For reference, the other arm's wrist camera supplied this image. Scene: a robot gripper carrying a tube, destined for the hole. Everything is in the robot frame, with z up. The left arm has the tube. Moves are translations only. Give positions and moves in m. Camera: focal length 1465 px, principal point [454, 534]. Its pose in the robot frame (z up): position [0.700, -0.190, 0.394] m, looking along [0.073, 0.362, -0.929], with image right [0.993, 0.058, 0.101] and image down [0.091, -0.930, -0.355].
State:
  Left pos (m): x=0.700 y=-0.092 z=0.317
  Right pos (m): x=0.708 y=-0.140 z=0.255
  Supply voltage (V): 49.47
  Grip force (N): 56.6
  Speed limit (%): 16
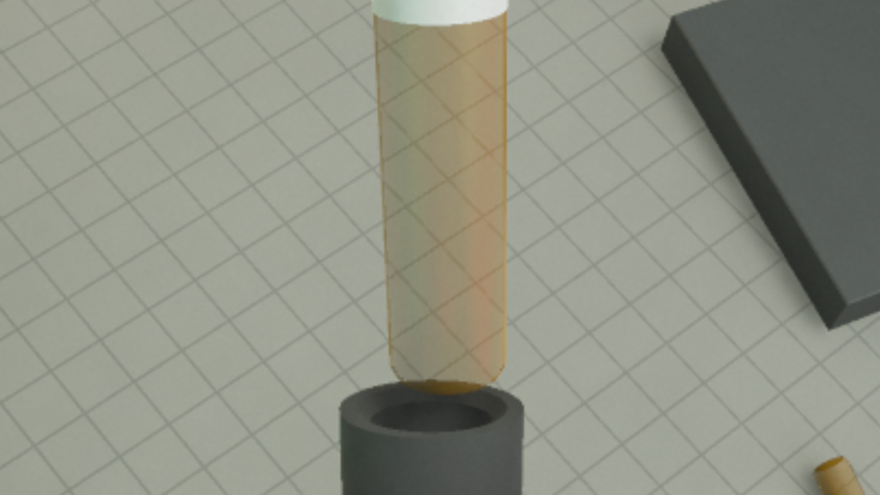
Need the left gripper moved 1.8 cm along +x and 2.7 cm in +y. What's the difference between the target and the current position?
x=0.018 y=0.027 z=0.000
